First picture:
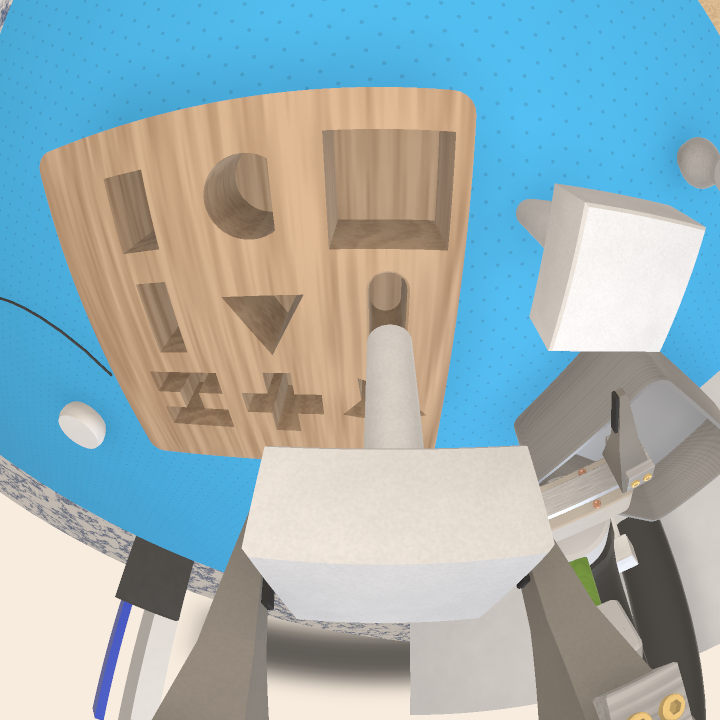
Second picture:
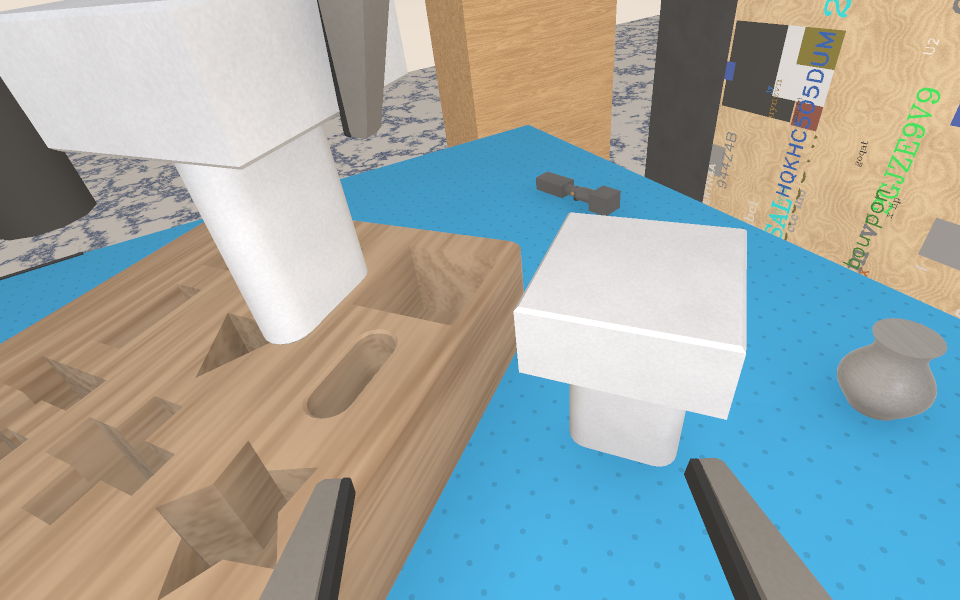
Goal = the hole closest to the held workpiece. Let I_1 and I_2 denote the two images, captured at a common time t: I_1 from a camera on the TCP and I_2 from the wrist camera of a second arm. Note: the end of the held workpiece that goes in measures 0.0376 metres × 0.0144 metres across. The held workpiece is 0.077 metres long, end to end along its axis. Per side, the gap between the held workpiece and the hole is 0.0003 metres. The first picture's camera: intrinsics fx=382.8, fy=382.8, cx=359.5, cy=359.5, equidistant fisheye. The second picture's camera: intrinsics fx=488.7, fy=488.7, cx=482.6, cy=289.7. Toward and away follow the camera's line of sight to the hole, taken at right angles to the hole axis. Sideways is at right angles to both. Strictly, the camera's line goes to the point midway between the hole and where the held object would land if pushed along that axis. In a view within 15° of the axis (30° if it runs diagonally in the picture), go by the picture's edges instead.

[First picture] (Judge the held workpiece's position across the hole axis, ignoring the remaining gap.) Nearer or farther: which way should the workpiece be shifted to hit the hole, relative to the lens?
Nearer
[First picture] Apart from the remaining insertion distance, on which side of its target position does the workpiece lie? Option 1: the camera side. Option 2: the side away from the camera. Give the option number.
2
